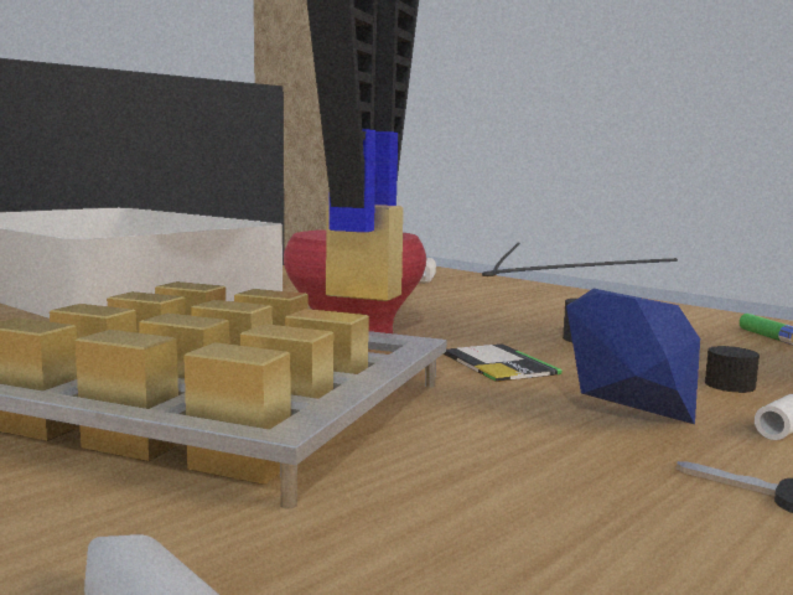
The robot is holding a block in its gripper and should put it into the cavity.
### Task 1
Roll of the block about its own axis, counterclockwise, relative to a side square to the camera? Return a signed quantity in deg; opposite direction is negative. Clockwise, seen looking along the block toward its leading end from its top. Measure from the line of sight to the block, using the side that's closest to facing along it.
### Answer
-23.5
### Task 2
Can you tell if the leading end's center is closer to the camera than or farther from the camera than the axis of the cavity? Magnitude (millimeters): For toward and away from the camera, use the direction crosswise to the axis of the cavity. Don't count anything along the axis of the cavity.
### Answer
Can't tell exactly from this view: probably between 7.0 mm closer and 4.0 mm farther. A closer look or another angle would help.
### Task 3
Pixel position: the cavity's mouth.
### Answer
(359, 342)
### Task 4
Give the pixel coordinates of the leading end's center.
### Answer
(363, 295)
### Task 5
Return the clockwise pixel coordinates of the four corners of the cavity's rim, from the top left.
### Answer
(312, 344), (334, 333), (405, 341), (386, 353)
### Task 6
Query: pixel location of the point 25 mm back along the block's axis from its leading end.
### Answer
(364, 239)
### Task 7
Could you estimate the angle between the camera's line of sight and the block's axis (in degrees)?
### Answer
80.0°
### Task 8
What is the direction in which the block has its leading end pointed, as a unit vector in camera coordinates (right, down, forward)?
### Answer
[-0.02, 0.99, 0.17]
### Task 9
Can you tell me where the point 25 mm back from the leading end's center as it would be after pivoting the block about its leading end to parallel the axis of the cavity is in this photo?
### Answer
(364, 239)
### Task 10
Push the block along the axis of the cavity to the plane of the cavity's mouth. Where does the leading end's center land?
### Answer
(363, 341)
